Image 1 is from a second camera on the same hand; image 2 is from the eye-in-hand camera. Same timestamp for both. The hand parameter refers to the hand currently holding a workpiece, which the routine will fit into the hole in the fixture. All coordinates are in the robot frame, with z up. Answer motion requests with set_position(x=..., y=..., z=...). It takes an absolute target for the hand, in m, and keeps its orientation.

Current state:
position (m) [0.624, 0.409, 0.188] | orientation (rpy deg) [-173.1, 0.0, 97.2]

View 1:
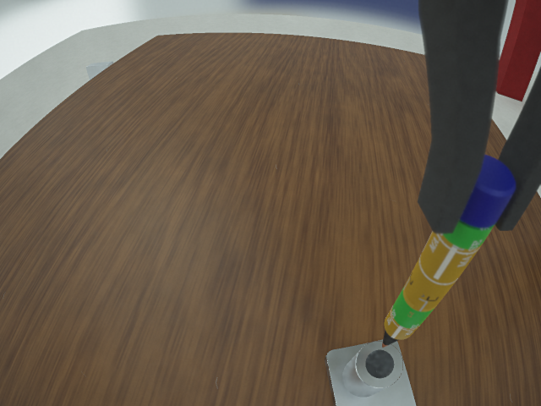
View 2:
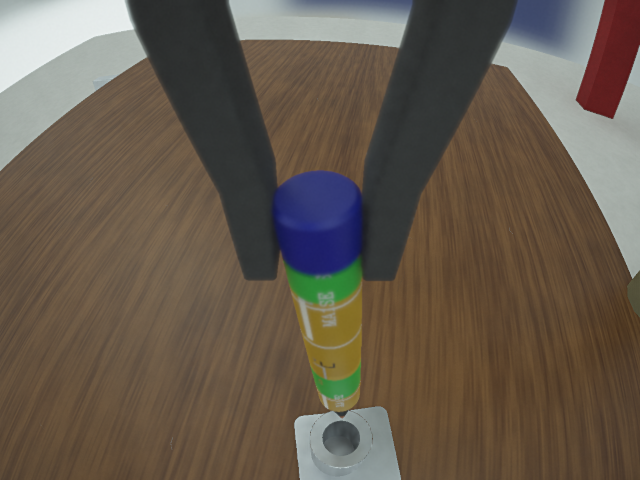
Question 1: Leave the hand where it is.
set_position(x=0.624, y=0.409, z=0.188)
